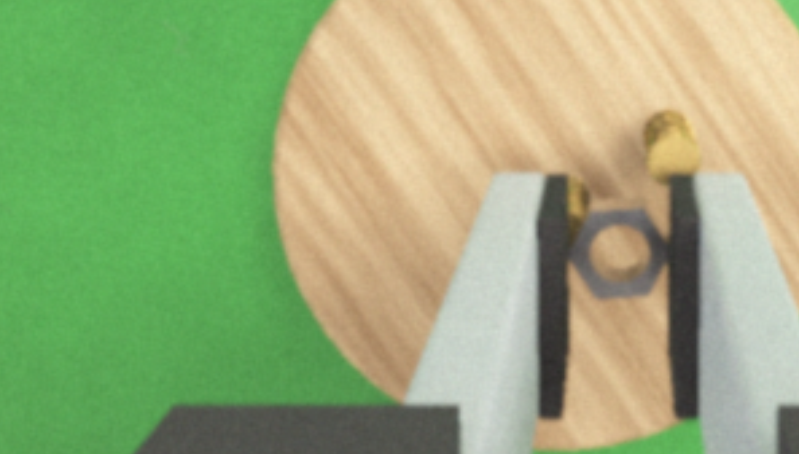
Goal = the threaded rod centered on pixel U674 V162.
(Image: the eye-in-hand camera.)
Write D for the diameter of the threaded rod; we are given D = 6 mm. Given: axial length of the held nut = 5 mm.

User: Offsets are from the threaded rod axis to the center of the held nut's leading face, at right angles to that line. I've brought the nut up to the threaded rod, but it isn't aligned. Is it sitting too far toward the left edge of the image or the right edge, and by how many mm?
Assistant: The left edge, 5.9 mm

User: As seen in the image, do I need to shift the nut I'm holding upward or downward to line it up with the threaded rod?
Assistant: upward

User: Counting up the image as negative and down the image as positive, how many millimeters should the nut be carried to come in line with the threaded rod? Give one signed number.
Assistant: -8.5 mm
